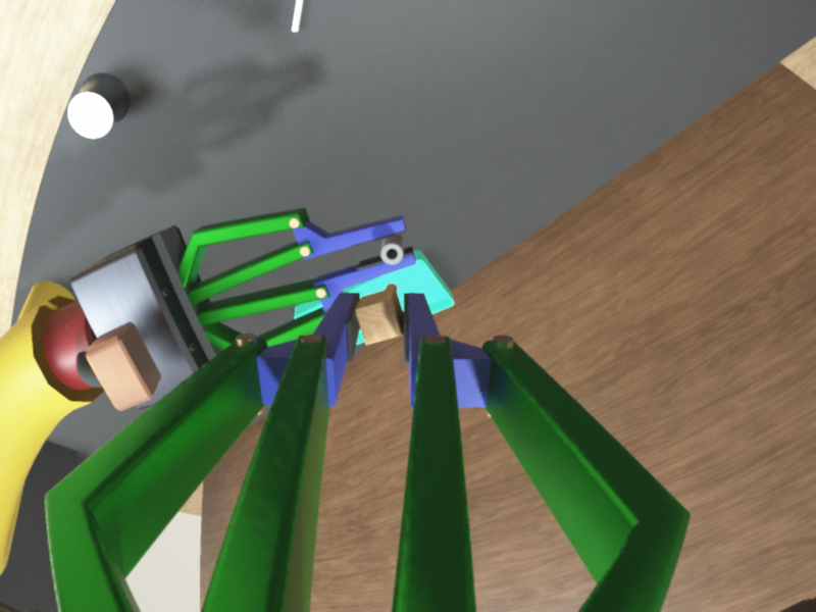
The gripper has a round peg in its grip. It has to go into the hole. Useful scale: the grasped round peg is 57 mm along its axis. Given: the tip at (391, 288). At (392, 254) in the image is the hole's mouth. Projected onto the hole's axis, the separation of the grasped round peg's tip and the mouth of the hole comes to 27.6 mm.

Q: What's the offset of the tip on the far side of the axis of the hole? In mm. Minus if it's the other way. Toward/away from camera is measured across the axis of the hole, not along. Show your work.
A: Tip at (391, 288), hole at (392, 254)
Gap along the axis ≈ 27.6 mm
Pushed straight in, it lands at (393, 267)
Its miss has a component of 13.6 px away from the camera
Scale that way ≈ 2.05 px/mm
Offset = 13.6 / 2.05 = 6.6 mm
Final answer: +6.6
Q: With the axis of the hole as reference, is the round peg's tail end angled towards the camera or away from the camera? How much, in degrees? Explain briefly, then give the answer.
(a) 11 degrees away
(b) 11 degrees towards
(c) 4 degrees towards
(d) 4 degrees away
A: If it were straight, the round peg would be seen about 21° from end-on
It's seen about 10° from end-on
Its tail end leans 21 - 10 = 11° towards the camera, so its tip points away from the camera
Final answer: b
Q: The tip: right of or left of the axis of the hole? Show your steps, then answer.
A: Tip at (391, 288), hole at (392, 254)
Gap along the axis ≈ 27.6 mm
Pushed straight in, it lands at (393, 267)
Its miss has a component of 2.6 px right
Scale that way ≈ 2.15 px/mm
Offset = 2.6 / 2.15 = 1.2 mm
Final answer: Right
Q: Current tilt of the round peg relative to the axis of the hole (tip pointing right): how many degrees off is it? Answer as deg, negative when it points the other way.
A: +3
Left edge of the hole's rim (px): (386, 253)
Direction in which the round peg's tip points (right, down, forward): [0.03, -0.21, 0.98]
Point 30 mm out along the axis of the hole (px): (389, 275)
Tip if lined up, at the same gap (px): (390, 273)
